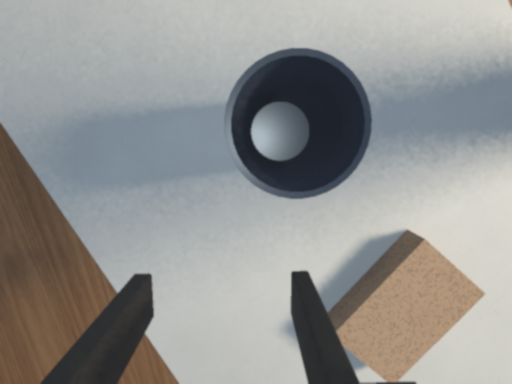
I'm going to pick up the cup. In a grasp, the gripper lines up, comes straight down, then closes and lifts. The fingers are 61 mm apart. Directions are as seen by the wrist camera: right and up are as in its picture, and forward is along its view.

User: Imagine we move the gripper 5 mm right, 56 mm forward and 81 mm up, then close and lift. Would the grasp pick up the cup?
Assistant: Yes
